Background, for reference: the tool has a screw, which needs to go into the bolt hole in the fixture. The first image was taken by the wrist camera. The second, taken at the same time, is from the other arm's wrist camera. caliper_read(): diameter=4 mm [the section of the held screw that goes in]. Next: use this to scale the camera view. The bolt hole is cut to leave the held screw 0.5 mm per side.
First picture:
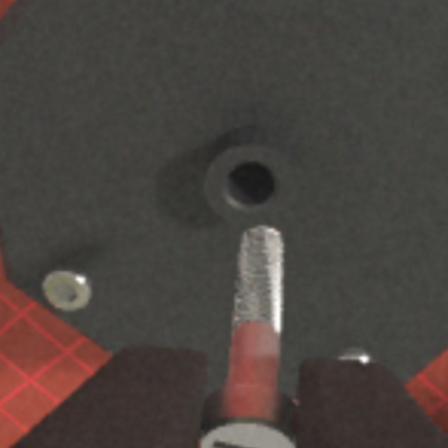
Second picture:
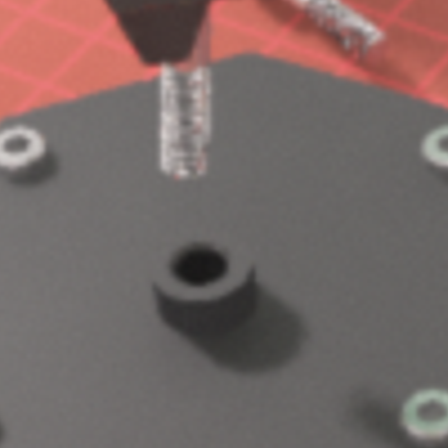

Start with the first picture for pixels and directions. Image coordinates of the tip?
(262, 241)
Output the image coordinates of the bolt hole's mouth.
(250, 186)
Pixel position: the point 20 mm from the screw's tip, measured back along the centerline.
(250, 410)
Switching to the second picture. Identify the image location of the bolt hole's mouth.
(200, 263)
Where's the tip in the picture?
(183, 165)
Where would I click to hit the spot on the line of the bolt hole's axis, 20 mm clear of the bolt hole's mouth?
(170, 95)
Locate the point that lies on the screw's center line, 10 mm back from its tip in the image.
(186, 76)
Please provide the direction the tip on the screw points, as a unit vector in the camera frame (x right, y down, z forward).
[-0.13, 0.65, 0.75]
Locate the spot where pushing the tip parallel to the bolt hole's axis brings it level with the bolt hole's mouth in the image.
(199, 251)
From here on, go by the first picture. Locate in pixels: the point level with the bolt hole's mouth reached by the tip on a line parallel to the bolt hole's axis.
(266, 188)
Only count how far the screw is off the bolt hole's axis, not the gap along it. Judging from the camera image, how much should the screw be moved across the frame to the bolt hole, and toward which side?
2 mm toward the left
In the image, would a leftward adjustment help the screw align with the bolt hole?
Yes
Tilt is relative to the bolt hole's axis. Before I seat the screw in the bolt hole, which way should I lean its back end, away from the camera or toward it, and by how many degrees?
Toward the camera, by 9 degrees.
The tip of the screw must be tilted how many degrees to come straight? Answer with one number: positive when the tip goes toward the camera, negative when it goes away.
-9°
